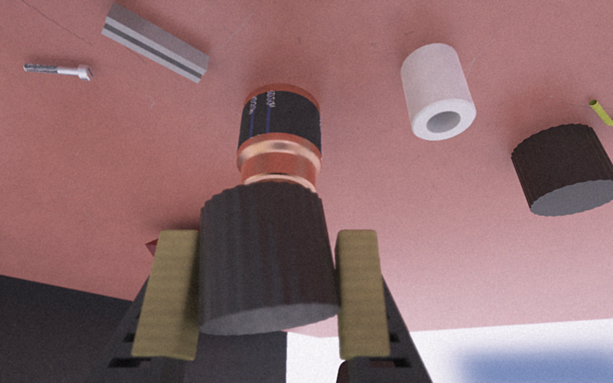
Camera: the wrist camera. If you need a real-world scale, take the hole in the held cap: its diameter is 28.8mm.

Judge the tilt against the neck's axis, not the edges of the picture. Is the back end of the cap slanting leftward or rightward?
It slants rightward.
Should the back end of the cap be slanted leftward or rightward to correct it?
It should be slanted leftward.
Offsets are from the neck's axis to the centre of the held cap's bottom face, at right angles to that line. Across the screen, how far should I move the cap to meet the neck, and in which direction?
4 mm to the right
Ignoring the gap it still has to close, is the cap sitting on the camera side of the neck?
Yes
